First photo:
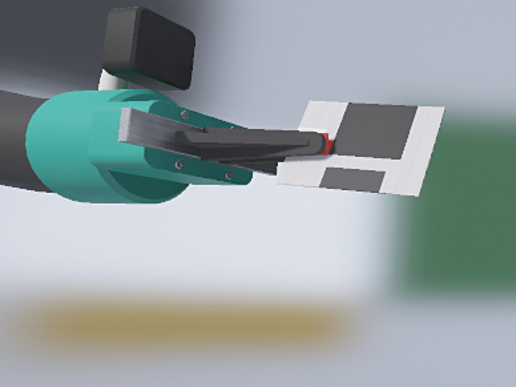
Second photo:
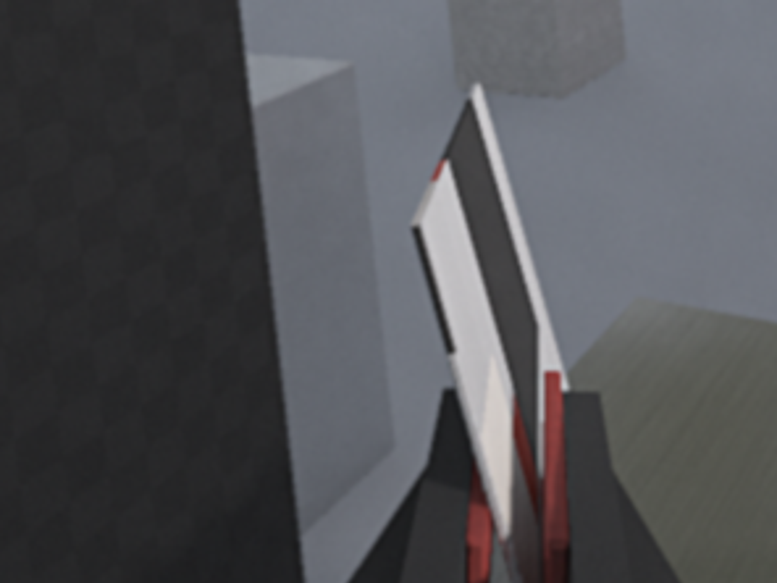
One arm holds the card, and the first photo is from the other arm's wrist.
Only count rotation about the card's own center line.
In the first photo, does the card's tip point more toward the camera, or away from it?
toward
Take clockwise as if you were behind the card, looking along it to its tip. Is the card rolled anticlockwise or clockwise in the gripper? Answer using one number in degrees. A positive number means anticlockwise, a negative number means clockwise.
+18
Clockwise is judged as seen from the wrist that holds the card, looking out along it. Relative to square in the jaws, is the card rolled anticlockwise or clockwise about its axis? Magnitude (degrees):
anticlockwise, 18 deg
